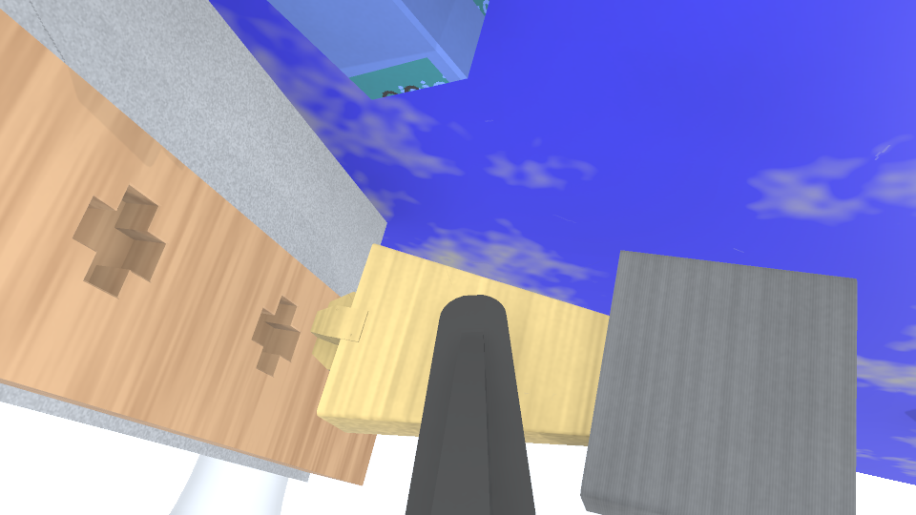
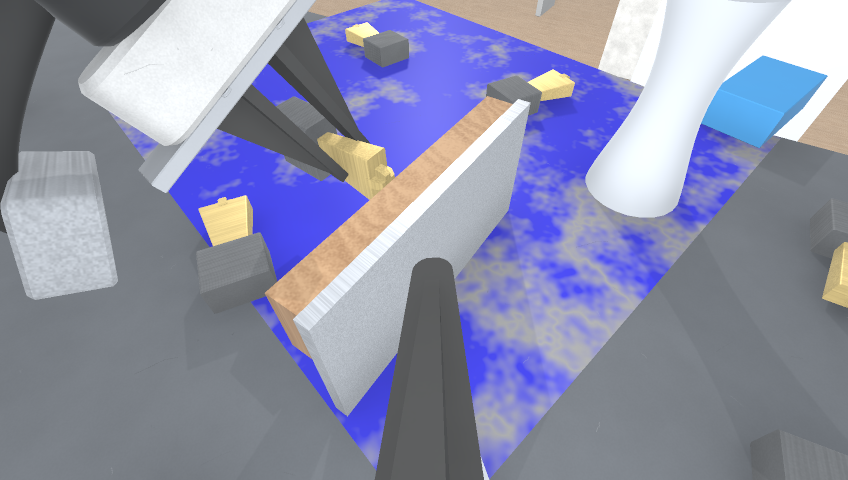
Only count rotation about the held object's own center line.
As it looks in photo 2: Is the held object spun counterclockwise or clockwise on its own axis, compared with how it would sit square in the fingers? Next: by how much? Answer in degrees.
Clockwise, 24 deg
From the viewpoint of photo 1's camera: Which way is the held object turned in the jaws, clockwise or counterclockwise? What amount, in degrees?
Counterclockwise, 24 deg
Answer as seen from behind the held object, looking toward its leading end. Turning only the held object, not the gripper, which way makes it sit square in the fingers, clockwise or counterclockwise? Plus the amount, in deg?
Clockwise, 24 deg
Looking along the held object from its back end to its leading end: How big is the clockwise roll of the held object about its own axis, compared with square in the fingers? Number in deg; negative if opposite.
-24
